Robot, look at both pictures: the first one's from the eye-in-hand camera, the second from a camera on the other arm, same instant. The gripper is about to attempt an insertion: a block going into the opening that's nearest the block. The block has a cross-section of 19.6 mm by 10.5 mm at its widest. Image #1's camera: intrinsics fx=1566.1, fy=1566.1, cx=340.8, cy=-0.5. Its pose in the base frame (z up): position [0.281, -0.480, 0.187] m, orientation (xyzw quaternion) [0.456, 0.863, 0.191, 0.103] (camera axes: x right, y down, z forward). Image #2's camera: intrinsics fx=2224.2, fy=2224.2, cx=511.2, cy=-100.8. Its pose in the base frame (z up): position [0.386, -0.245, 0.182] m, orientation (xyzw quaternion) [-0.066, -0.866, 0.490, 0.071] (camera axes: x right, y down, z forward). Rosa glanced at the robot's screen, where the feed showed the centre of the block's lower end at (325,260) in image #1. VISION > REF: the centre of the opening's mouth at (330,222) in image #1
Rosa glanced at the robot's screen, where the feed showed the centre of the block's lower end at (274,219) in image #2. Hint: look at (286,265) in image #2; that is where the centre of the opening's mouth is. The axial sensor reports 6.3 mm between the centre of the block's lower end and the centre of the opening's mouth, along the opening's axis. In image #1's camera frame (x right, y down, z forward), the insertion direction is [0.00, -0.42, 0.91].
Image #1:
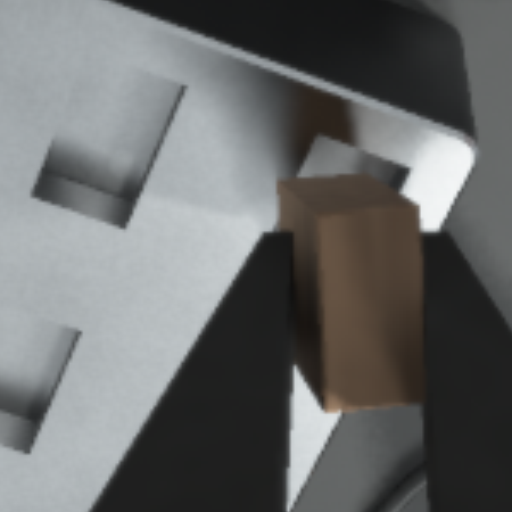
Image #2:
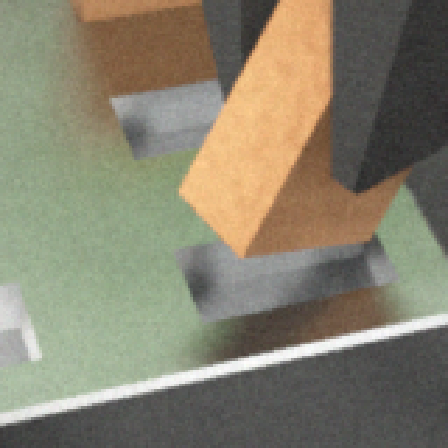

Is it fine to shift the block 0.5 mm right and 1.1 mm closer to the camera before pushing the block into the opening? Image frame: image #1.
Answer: Not yet. Tilt the block's tail end 9.7° left and 24.9° farther from the camera, pivoting on its leading end. Turn it 23.4° clockwise, as seen from its tail end. Then make that move, and push it straight in.
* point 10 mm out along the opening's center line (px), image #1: (329,270)
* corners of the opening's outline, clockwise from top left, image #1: (317,134), (412,168), (342,305), (251,273)
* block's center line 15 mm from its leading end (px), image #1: (348,284)
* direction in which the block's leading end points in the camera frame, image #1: [-0.17, -0.01, 0.98]
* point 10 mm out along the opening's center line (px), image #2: (287,188)
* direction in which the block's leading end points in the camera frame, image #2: [-0.47, 0.83, 0.30]
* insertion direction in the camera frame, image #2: [-0.06, 0.86, 0.51]
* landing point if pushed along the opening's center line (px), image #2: (274,267)
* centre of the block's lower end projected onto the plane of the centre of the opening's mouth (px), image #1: (325,229)
